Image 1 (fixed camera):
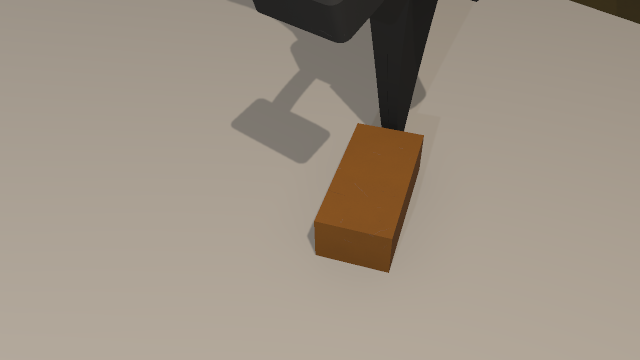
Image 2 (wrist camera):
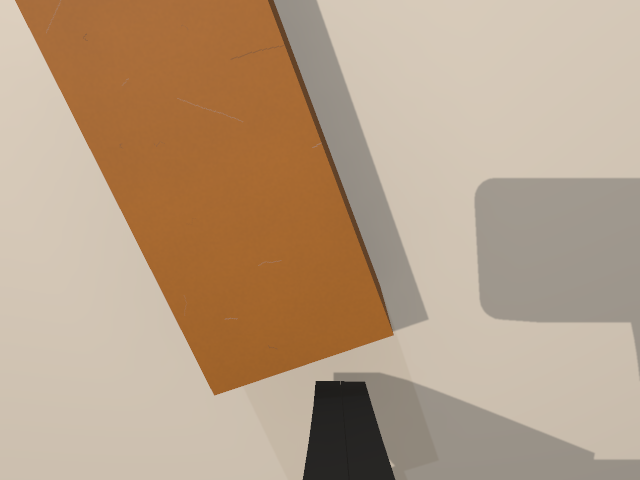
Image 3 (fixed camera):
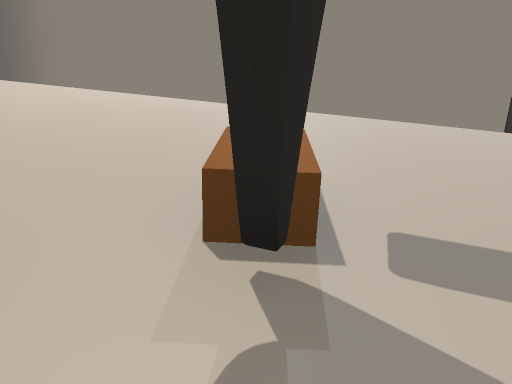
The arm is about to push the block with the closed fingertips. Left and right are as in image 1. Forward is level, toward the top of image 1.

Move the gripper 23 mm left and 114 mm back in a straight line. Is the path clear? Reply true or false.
false
